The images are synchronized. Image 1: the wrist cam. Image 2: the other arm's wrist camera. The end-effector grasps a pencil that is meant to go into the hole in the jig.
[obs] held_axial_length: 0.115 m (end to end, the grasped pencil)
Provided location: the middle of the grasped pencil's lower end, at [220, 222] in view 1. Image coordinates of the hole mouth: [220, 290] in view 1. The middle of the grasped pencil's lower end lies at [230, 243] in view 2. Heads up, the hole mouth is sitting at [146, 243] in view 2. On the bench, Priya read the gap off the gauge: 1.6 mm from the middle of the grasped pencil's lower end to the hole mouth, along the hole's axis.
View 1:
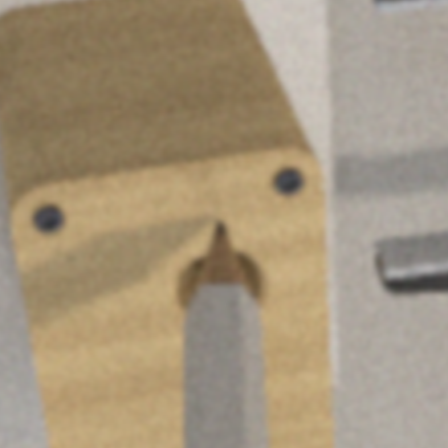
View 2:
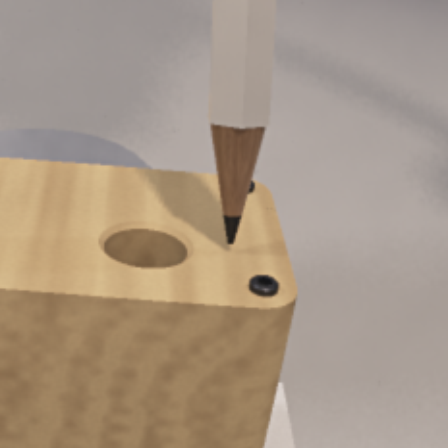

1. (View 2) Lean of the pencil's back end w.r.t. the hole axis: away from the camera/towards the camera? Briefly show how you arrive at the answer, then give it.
If it were straight, the pencil would be seen about 62° from end-on
It's seen about 71° from end-on
Its back end leans 71 - 62 = 9° away from the camera, so its leading end points towards the camera
Answer: away
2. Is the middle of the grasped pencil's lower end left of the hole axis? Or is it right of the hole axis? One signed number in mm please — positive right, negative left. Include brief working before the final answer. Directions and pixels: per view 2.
Leading end at [230, 243], hole at [146, 243]
Gap along the axis ≈ 1.6 mm
Pushed straight in, it lands at [229, 252]
Its miss has a component of 83.4 px right
Scale that way ≈ 6.16 px/mm
Offset = 83.4 / 6.16 = 13.5 mm
Answer: 13.5
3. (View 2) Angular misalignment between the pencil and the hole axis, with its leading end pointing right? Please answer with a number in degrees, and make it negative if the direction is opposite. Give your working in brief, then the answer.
Leading end at [230, 243]
30 mm back along its center line: [241, 59]
If it were straight, that would be at [256, 67]
The difference has a component of 14.2 px left
At about 6.62 px/mm, that's 14.2 / 6.62 = 2.1 mm
Its back end leans asin(2.1 / 30) = 4° that way, so its leading end points right
Answer: 4
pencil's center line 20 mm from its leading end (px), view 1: [222, 309]
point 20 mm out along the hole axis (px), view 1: [246, 371]
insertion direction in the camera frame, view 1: [-0.22, -0.53, 0.82]
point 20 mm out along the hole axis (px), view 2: [157, 130]
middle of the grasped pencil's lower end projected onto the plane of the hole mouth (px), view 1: [218, 216]
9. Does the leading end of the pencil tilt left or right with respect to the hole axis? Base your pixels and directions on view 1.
right
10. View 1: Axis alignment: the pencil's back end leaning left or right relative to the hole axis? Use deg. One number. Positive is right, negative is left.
-10
